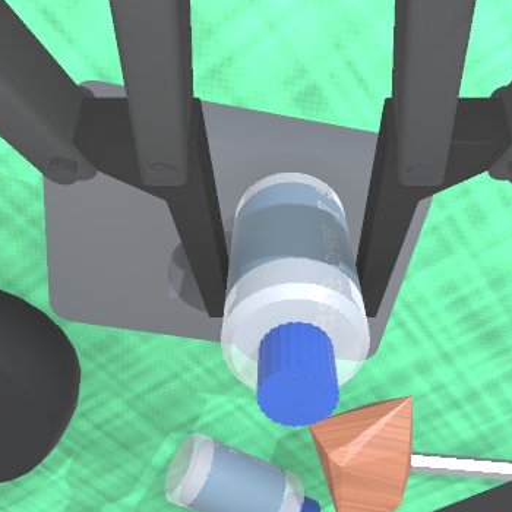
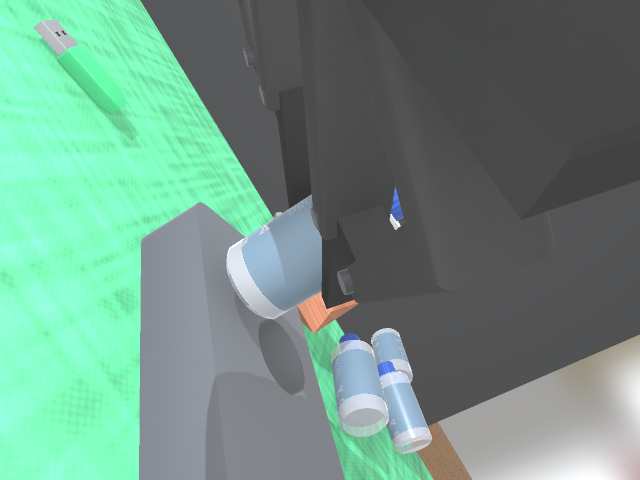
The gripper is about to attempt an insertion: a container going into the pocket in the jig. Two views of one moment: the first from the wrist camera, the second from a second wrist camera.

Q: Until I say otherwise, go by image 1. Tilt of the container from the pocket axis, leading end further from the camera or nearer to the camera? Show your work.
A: If it were straight, the container would be seen about 30° from end-on
It's seen about 28° from end-on
Its tail end leans 30 - 28 = 2° nearer to the camera, so its leading end points further from the camera
=> further
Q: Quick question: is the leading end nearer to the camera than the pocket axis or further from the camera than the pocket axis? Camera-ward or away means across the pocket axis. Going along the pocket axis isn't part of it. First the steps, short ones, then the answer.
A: Image 1: leading end at [289, 219], pocket at [219, 274]
Image 2: leading end at [250, 284], pocket at [282, 355]
Let g be the gap along the axis, d the offset away from image 1's camera, and s the offset to the right in image 1
s ≈ 17.6 mm
In image 1 it looks -16.8 mm out along the axis: 0.58 g + 0.81 d - 0.07 s = -16.8
In image 2 it looks 0.1 mm out along the axis: 0.92 g + 0.37 d + 0.16 s = 0.1
Solving: g = 6.7 mm, d = -24.0 mm
=> nearer
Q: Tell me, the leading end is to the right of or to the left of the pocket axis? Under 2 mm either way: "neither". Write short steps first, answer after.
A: Leading end at [289, 219], pocket at [219, 274]
Gap along the axis ≈ 6.6 mm
Pushed straight in, it lands at [289, 207]
Its miss has a component of 63.9 px to the right
Scale that way ≈ 3.62 px/mm
Offset = 63.9 / 3.62 = 17.7 mm
=> right
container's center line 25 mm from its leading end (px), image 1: [292, 272]
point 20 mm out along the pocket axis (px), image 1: [212, 318]
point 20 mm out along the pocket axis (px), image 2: [330, 331]
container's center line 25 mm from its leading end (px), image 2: [311, 246]
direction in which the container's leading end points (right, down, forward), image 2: [-0.83, 0.51, 0.22]
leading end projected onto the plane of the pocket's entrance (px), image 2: [234, 293]
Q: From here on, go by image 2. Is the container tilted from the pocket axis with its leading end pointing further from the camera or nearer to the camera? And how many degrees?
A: further, 1°
